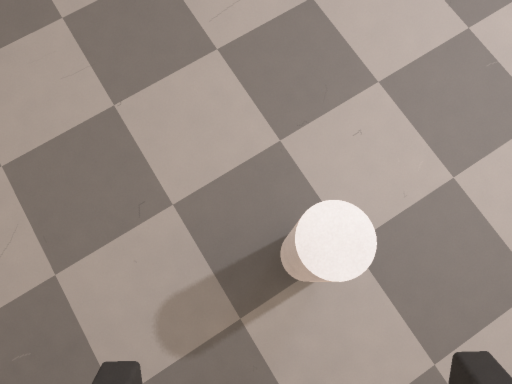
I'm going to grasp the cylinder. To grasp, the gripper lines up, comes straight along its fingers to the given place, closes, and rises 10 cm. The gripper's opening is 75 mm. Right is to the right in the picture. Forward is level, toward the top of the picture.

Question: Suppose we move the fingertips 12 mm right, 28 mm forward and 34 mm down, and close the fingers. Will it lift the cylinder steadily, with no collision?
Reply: Yes

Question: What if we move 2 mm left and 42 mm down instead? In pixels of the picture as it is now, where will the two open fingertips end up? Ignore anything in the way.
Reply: [172, 354] and [382, 348]
